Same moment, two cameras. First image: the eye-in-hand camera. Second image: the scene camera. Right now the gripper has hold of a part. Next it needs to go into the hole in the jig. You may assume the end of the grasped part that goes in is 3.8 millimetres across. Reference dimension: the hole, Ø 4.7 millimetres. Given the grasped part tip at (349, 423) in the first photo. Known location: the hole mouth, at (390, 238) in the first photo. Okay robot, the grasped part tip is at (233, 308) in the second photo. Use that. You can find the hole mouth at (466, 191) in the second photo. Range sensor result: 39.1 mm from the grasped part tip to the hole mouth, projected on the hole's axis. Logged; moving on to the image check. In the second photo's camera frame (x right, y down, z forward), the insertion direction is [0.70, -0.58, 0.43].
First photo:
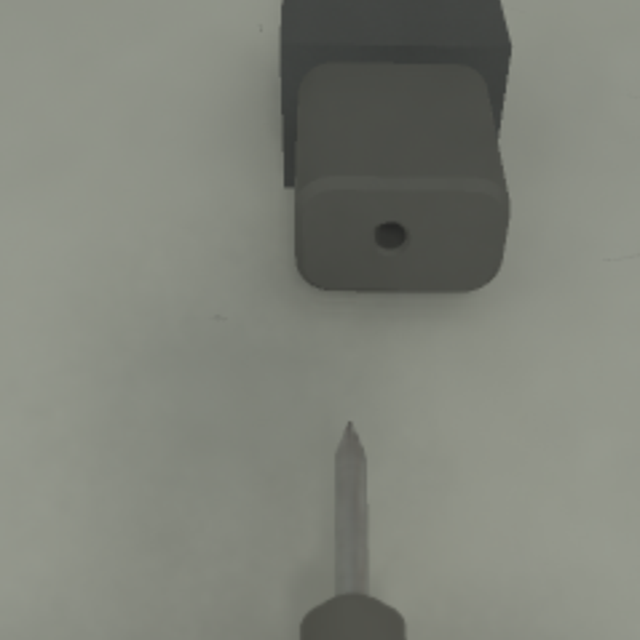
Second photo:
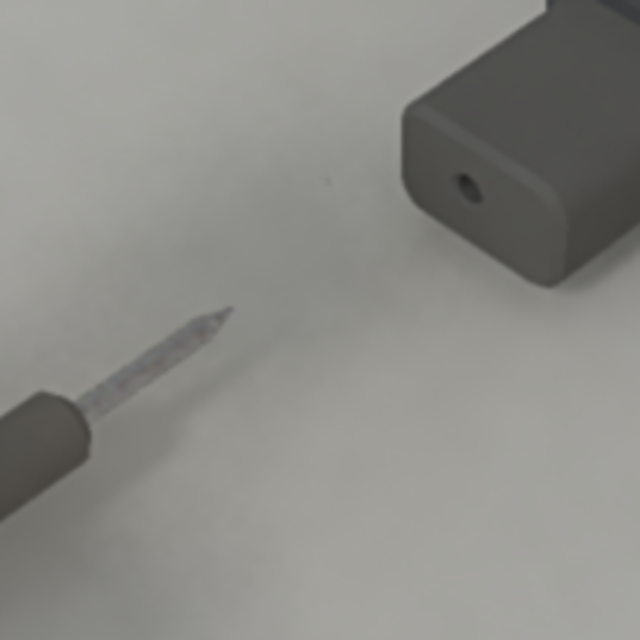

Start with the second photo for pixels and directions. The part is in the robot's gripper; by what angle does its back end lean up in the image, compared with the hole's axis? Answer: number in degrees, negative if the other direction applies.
0
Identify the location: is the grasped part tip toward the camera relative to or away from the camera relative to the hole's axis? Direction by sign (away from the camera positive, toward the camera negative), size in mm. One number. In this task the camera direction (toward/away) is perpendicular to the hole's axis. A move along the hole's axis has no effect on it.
3.7
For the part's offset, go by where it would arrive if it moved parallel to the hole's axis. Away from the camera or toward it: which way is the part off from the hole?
away
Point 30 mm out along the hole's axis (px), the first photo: (399, 375)
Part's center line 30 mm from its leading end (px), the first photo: (352, 624)
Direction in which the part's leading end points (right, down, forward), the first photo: [-0.01, -0.79, 0.62]
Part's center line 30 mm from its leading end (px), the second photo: (64, 425)
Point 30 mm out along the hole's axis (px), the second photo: (315, 299)
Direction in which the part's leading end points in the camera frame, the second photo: [0.70, -0.57, 0.43]
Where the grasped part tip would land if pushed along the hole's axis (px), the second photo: (433, 167)
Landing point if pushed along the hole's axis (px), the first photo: (346, 236)
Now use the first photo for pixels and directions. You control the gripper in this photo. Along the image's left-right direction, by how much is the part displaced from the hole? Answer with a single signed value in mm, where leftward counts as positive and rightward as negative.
+6.5 mm
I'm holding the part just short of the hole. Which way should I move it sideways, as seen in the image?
Right.
